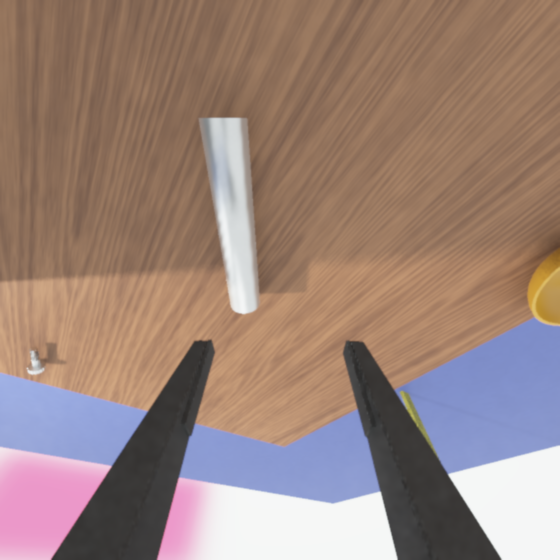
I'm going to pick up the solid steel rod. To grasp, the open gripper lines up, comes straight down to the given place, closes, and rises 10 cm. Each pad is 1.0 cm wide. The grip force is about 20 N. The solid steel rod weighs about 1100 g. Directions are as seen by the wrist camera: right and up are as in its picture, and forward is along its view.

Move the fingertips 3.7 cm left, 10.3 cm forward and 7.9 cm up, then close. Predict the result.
It's held firmly, and lifts cleanly.

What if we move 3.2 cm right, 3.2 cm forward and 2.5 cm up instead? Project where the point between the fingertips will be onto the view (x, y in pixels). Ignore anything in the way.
[330, 290]

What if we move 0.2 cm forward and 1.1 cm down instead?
[279, 367]

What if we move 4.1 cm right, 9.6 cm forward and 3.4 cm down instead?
[324, 351]

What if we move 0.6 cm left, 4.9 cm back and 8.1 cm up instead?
[256, 91]

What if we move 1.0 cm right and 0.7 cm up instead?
[299, 332]

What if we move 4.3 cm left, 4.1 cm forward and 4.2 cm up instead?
[214, 264]

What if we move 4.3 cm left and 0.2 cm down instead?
[190, 350]
